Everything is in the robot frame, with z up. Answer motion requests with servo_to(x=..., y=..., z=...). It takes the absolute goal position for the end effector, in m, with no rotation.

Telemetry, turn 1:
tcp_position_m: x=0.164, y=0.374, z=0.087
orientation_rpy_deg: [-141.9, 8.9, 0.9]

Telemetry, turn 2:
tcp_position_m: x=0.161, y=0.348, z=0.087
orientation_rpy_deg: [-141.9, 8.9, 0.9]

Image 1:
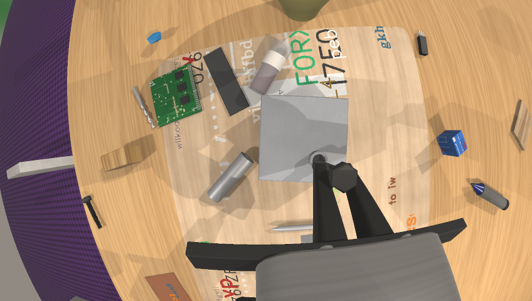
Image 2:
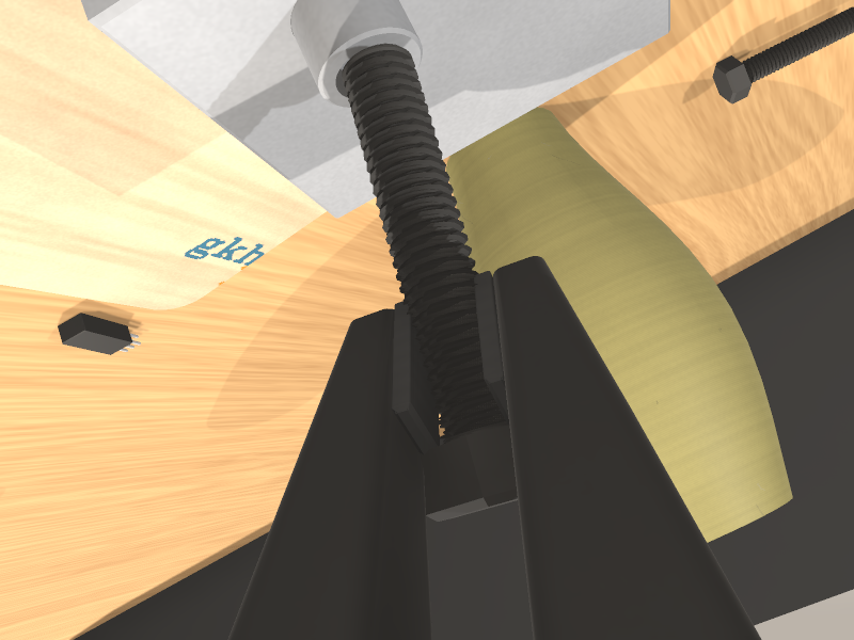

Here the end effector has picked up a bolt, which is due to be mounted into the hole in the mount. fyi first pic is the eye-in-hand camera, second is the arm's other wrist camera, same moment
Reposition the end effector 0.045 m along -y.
servo_to(x=0.161, y=0.303, z=0.087)
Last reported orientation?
[-141.9, 8.9, 0.9]
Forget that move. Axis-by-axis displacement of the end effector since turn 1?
x=-0.003, y=-0.026, z=0.000
